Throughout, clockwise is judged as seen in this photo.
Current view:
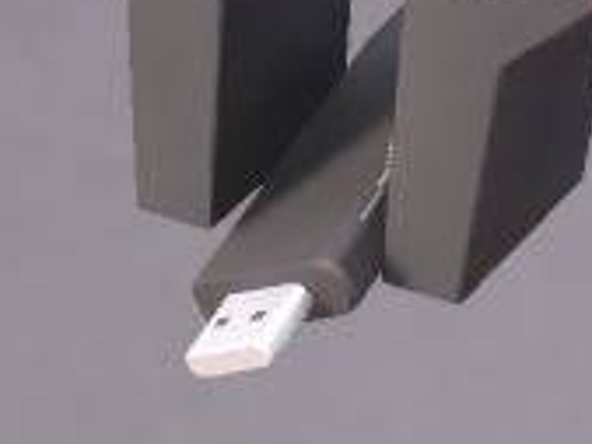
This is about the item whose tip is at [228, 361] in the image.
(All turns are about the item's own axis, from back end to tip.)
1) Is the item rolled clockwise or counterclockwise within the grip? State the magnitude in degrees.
30 degrees counterclockwise
